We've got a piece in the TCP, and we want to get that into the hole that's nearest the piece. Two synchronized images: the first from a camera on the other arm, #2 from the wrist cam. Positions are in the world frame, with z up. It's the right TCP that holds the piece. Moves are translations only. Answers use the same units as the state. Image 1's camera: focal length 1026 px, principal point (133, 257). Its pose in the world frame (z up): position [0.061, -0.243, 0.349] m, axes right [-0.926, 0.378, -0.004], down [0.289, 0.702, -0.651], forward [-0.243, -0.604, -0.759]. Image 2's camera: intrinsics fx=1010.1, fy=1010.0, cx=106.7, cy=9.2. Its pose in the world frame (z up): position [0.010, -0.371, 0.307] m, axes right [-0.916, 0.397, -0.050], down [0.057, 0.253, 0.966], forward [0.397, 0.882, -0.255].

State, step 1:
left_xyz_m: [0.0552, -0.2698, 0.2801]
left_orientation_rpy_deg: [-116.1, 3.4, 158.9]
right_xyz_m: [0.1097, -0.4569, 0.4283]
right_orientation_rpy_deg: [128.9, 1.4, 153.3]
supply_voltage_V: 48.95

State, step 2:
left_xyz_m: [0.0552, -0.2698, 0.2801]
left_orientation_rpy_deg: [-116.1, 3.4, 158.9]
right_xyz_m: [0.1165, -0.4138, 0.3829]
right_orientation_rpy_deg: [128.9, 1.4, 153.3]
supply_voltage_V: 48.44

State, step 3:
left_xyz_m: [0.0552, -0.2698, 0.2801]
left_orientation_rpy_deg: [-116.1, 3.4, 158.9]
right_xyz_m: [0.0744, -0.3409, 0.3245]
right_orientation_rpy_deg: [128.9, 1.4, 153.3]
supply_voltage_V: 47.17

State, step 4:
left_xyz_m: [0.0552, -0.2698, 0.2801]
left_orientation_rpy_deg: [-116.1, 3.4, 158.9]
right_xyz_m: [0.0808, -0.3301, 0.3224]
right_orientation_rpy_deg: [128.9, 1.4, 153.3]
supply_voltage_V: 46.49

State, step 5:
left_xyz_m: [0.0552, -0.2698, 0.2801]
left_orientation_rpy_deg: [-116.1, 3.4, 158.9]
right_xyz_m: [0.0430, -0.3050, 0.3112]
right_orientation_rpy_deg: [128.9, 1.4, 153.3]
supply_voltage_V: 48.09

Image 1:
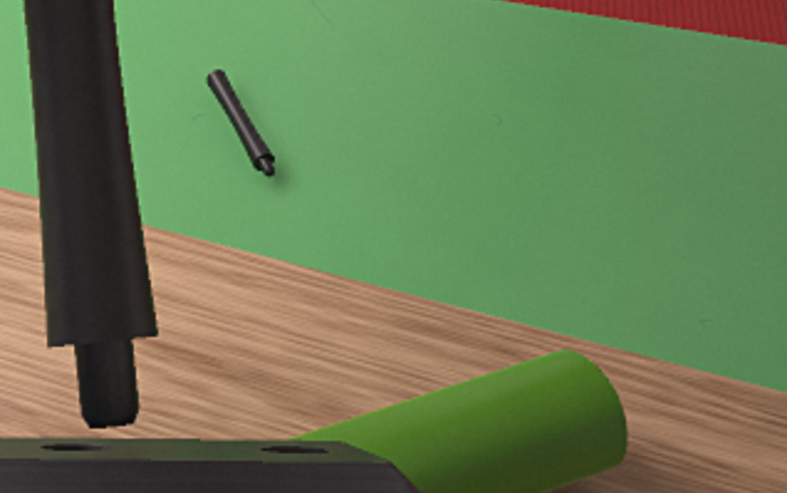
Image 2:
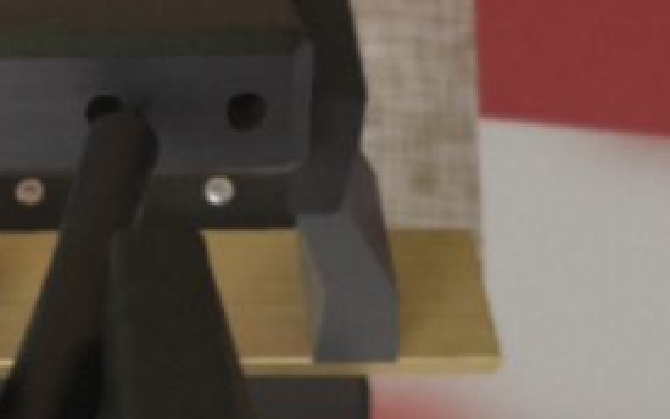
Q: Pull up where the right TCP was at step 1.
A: [0.1097, -0.4569, 0.4283]
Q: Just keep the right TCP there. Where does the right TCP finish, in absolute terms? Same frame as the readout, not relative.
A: [0.0430, -0.3050, 0.3112]
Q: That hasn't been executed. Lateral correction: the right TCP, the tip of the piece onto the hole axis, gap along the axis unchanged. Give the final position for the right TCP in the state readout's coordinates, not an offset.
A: [0.0452, -0.3058, 0.3113]
